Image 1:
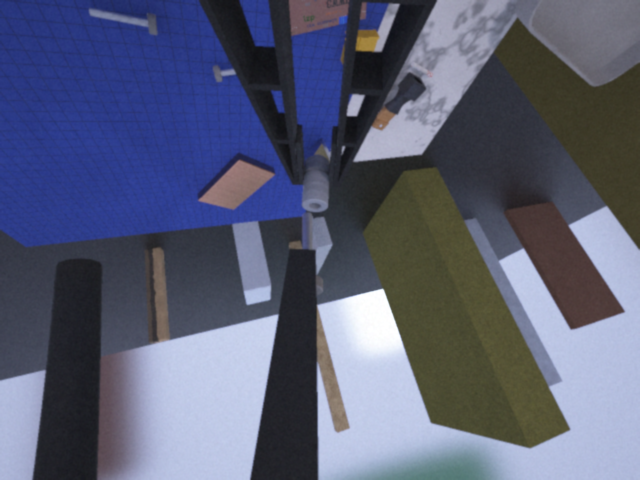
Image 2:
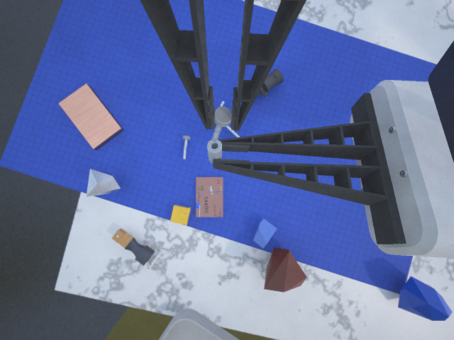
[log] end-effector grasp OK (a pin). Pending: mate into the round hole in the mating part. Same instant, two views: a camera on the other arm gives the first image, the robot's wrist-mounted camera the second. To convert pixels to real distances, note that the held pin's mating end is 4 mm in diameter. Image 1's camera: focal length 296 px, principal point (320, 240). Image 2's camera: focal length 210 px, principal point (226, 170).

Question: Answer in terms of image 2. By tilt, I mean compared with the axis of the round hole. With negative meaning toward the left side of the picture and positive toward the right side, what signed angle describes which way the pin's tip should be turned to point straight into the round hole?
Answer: +10°
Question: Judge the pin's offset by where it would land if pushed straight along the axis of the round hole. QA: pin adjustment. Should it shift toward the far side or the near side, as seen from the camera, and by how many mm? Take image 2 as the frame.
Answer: Near side, 2.8 mm
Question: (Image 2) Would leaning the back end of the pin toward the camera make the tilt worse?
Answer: Yes
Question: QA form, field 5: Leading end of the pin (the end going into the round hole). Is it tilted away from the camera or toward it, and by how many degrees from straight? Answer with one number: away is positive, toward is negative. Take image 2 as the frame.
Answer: 6°
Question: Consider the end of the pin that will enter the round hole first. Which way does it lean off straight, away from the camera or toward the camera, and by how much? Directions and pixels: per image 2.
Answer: Away from the camera, 6°
